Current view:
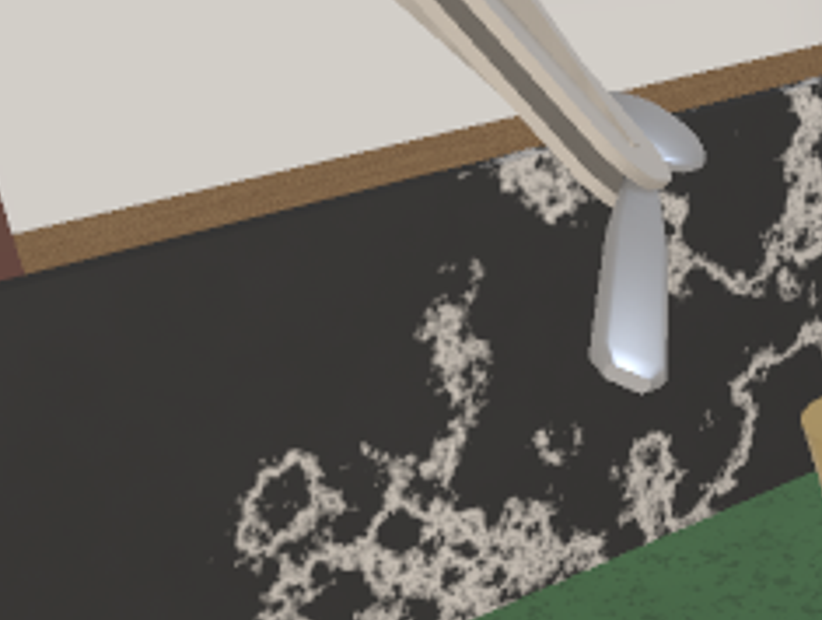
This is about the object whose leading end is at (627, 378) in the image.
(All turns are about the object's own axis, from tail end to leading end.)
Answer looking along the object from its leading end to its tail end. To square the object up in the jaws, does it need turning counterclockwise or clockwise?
Clockwise
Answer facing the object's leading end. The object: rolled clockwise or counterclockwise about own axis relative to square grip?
Counterclockwise
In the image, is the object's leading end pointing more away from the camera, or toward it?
Toward
